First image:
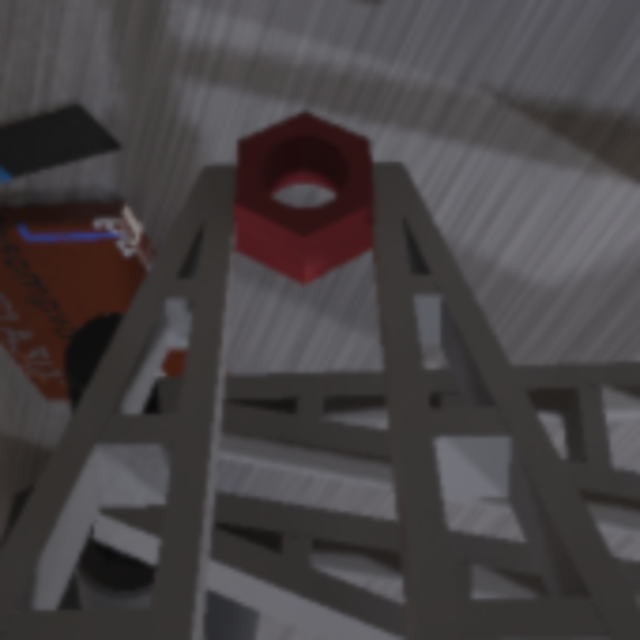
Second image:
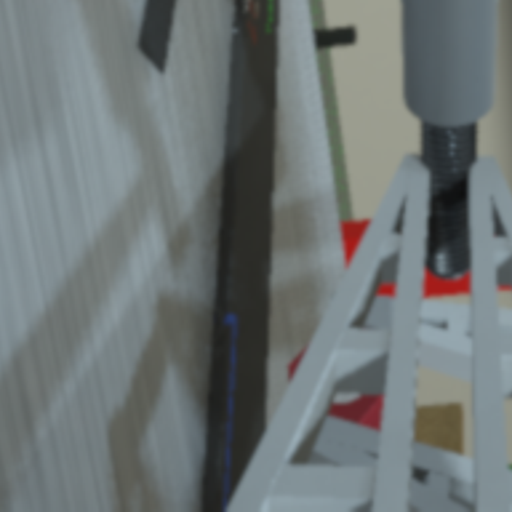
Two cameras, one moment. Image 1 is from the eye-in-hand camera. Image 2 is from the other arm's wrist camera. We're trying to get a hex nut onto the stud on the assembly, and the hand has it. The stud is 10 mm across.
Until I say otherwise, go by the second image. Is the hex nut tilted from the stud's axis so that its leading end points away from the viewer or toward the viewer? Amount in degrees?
Away, 0.3°
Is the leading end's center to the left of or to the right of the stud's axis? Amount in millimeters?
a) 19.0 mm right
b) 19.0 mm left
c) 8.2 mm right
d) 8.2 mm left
b
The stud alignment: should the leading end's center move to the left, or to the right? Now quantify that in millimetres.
Right, 19.0 mm
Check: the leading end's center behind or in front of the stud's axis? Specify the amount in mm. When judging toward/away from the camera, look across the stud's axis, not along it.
In front, 18.0 mm
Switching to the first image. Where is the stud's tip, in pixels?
[107, 350]
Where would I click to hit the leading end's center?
[304, 219]
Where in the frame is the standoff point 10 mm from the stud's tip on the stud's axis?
[99, 292]
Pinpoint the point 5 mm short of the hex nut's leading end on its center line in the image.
[304, 190]
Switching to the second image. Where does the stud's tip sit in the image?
[448, 258]
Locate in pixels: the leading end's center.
[342, 370]
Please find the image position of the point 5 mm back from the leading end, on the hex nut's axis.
[343, 391]
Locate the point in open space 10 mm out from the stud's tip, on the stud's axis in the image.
[448, 297]
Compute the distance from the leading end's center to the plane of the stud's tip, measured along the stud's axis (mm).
2.4 mm
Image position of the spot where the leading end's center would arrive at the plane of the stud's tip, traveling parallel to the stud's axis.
[341, 360]
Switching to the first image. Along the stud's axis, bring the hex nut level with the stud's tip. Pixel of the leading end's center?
[303, 232]
